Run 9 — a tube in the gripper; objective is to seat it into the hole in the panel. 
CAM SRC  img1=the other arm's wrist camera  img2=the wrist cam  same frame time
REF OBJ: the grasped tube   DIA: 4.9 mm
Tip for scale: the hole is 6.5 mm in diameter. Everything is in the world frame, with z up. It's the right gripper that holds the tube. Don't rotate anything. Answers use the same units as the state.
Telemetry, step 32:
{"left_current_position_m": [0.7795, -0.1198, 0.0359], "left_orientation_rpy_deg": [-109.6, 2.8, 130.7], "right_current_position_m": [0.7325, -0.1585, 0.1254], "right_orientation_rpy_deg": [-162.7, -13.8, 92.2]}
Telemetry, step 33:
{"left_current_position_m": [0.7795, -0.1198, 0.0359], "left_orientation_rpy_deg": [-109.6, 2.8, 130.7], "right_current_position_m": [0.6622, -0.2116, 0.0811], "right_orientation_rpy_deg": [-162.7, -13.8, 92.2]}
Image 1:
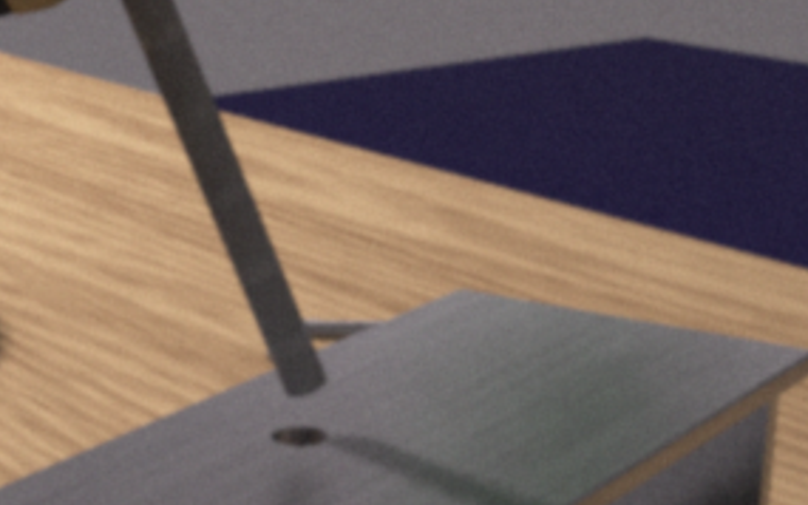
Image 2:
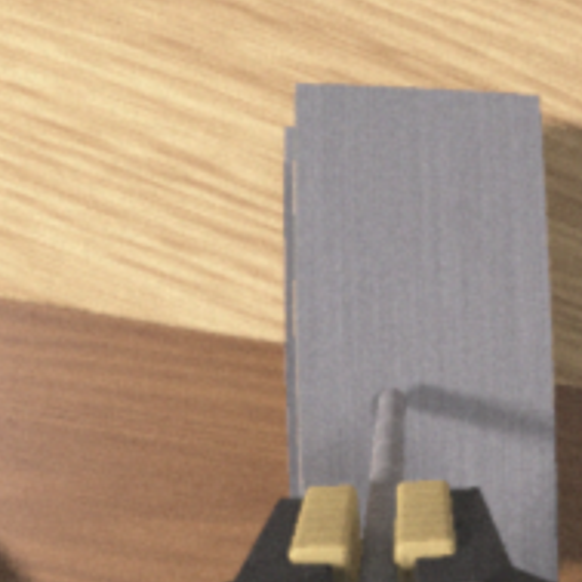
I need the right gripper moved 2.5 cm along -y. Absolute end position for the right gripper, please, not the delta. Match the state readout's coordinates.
[0.6622, -0.2366, 0.0811]
